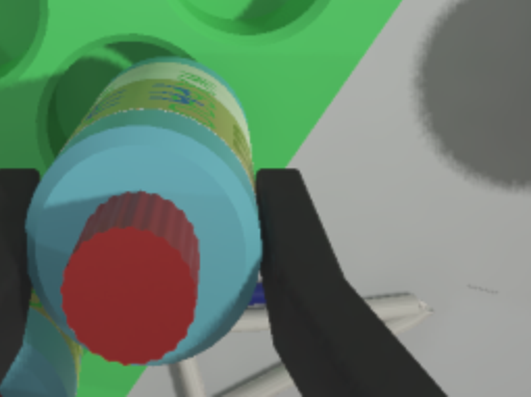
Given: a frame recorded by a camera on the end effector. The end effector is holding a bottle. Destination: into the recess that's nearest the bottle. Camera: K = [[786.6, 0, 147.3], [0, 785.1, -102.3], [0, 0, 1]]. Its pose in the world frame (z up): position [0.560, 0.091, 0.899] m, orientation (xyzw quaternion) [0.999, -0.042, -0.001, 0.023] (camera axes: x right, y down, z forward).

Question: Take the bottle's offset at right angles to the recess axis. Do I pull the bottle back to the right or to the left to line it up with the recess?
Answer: left
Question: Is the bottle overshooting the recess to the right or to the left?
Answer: right
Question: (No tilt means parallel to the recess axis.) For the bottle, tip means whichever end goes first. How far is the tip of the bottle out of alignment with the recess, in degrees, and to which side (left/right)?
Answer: 6 degrees, right
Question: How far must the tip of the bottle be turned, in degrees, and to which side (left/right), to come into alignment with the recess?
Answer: 6 degrees, left
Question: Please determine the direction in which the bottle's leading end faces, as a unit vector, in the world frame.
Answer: [0.09, -0.08, -0.99]
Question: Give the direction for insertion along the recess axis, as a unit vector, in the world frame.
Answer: [0.00, 0.00, -1.00]
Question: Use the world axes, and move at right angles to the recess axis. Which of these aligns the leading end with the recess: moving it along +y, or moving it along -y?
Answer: +y
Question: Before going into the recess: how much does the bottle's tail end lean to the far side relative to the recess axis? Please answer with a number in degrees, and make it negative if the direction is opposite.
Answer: -4
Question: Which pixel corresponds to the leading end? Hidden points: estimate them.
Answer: [169, 133]
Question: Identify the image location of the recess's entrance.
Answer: [129, 126]
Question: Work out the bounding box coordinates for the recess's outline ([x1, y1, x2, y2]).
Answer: [45, 43, 214, 209]
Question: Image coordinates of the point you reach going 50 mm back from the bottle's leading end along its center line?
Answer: [144, 231]
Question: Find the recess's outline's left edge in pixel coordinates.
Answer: [45, 127]
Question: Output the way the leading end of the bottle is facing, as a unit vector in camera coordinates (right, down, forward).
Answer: [0.10, 0.03, 0.99]
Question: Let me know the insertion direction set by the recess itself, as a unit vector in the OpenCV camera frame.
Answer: [0.00, -0.05, 1.00]
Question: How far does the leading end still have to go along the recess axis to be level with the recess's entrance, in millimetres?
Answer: 3.7 mm
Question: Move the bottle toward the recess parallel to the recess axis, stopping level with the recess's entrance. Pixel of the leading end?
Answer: [169, 126]
